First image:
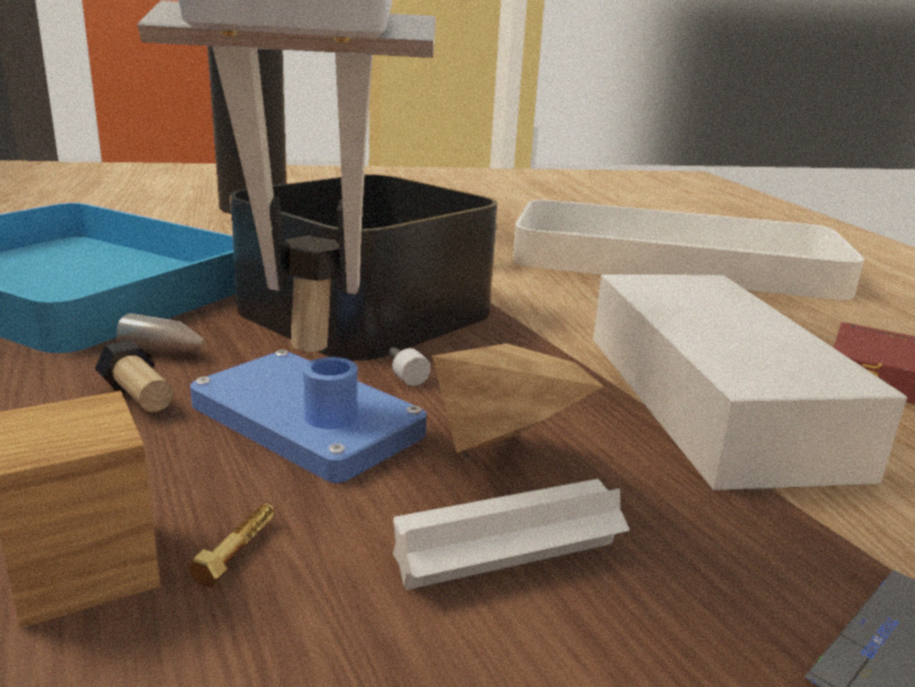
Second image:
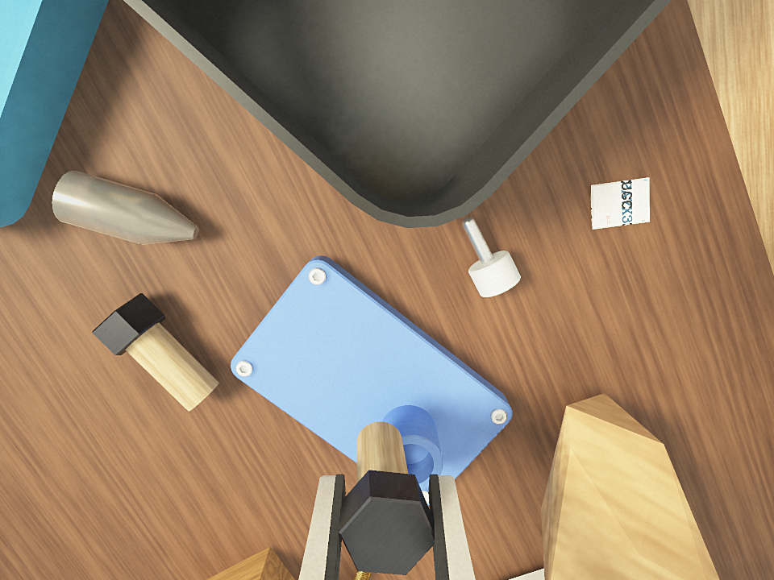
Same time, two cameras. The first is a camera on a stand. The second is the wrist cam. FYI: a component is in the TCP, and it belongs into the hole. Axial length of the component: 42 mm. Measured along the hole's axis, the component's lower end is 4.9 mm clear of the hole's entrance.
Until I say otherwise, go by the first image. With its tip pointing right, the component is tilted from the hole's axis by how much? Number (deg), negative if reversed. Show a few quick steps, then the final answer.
Tip at [309, 344]
30 mm back along its center line: [312, 274]
If it were straight, that would be at [307, 274]
The difference has a component of 4.9 px right
At about 2.58 px/mm, that's 4.9 / 2.58 = 1.9 mm
Its tail end leans asin(1.9 / 30) = 4° that way, so its tip points left
=> -4
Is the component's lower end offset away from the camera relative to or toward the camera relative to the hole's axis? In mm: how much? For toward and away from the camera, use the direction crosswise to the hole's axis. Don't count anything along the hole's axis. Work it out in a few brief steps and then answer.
The first image: tip at [309, 344], hole at [330, 367]
The second image: tip at [379, 442], hole at [410, 464]
Let g be the gap along the axis, d the offset away from the first image's camera, and s the offset to the right in the first image
s ≈ -8.3 mm
In the first image it looks 9.7 mm out along the axis: 0.91 g + 0.41 d + 0.01 s = 9.7
In the second image it looks -7.4 mm out along the axis: 0.54 g - 0.84 d - 0.07 s = -7.4
Solving: g = 5.0 mm, d = 12.7 mm
=> 12.7 mm away
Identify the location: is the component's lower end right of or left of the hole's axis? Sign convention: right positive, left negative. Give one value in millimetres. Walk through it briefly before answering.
Tip at [309, 344], hole at [330, 367]
Gap along the axis ≈ 4.9 mm
Pushed straight in, it lands at [309, 355]
Its miss has a component of 20.8 px left
Scale that way ≈ 2.51 px/mm
Offset = 20.8 / 2.51 = 8.3 mm
=> -8.3
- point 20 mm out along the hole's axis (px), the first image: [329, 320]
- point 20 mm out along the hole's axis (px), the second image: [413, 503]
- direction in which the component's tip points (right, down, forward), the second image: [-0.06, -0.23, 0.97]
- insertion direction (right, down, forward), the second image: [0.00, -0.23, 0.97]
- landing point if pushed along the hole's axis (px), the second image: [379, 434]
